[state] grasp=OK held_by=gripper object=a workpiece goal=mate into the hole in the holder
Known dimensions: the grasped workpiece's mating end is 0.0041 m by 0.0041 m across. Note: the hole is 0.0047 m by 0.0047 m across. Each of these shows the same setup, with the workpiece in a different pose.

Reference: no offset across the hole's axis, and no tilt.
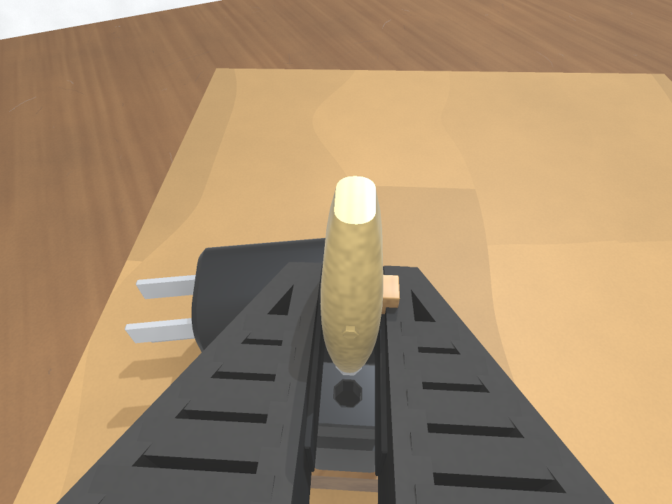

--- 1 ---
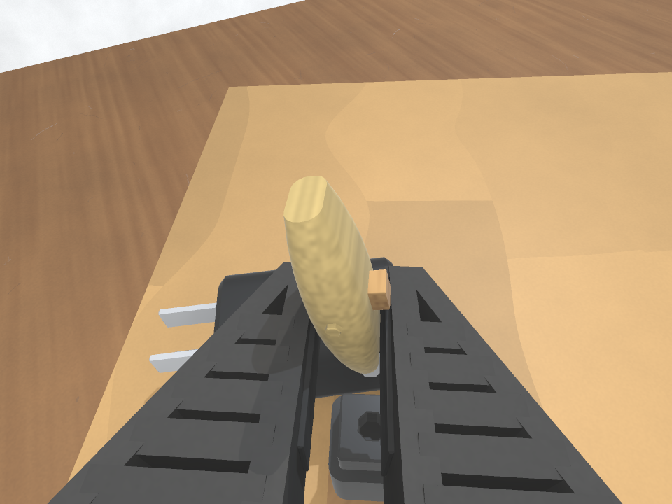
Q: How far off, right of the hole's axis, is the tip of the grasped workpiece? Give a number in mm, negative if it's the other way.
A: -0.2
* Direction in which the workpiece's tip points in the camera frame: [0.24, 0.66, 0.71]

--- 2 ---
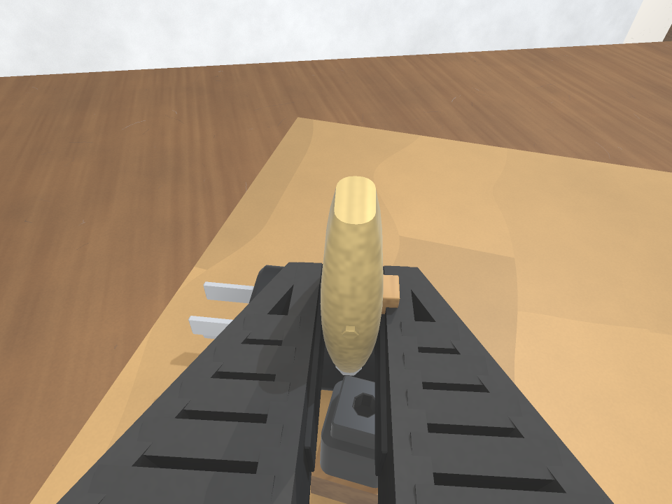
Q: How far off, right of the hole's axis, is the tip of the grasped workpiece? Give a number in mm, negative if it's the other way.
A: -4.0
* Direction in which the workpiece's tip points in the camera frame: [0.01, 0.65, 0.76]

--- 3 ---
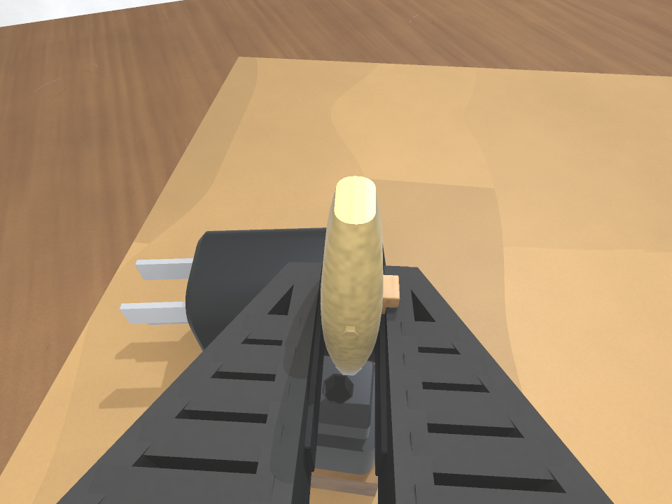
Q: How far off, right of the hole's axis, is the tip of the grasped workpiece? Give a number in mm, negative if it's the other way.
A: 1.7
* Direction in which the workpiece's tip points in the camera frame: [0.01, 0.65, 0.76]

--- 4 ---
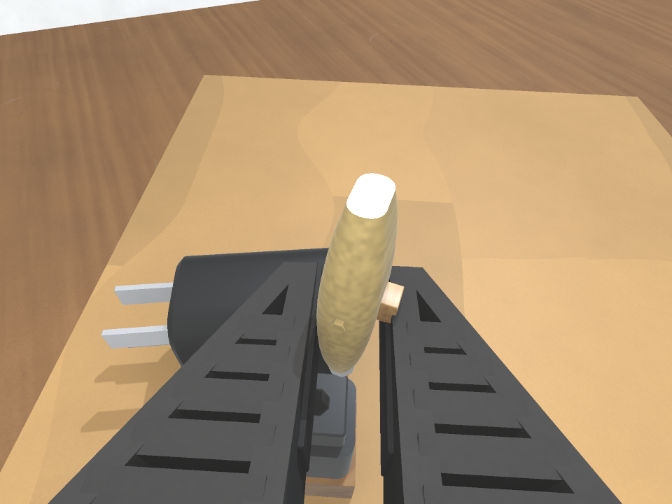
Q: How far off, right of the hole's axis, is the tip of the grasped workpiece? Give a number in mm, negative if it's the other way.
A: 4.1
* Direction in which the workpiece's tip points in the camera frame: [-0.07, 0.66, 0.74]

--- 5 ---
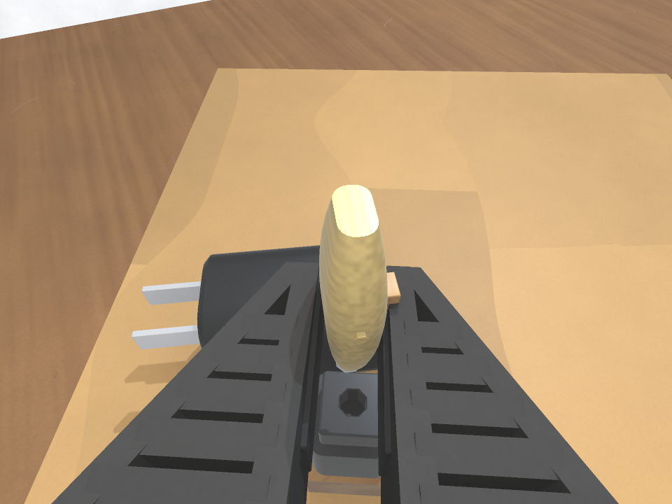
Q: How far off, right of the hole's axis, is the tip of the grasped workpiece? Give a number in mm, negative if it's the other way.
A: -1.1
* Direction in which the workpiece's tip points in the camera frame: [0.01, 0.61, 0.79]

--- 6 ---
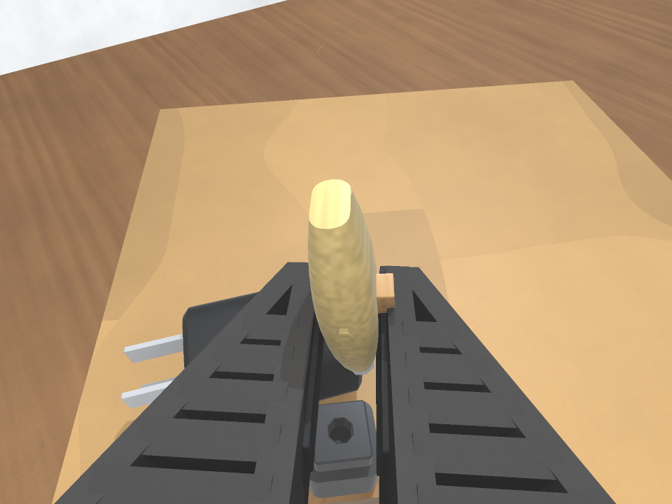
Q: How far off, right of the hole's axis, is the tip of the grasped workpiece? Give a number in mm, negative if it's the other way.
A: 3.2
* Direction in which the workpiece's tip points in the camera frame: [0.13, 0.64, 0.76]
